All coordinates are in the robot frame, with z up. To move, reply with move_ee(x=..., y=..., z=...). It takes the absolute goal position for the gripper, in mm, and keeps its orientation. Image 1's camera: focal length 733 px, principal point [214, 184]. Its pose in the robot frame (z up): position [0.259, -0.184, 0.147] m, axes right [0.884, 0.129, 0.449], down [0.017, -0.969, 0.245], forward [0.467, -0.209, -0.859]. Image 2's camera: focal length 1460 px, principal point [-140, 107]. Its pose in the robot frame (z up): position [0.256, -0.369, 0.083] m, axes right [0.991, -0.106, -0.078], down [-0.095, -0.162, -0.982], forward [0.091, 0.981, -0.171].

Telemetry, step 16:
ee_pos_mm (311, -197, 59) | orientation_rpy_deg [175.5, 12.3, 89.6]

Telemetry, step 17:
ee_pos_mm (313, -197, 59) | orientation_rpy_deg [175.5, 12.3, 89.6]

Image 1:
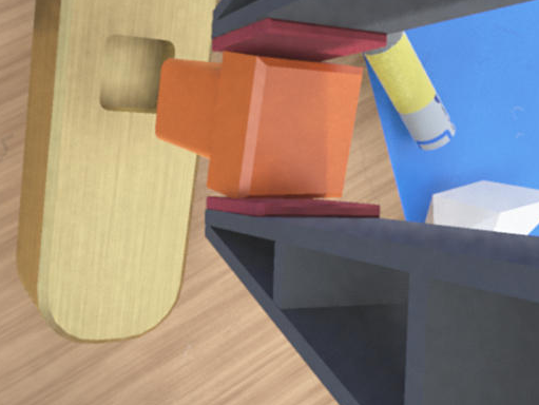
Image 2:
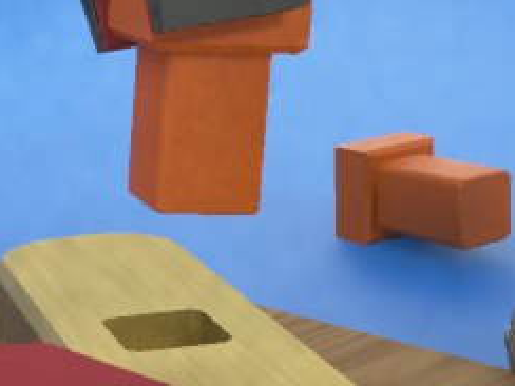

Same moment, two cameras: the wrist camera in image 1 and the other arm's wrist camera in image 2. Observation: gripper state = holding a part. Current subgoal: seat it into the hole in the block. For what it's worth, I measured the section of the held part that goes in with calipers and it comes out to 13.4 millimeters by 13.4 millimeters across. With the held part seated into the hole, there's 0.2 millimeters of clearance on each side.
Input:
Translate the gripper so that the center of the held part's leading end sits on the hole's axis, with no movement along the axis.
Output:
move_ee(x=310, y=-195, z=59)
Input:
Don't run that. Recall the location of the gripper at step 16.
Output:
(311, -197, 59)
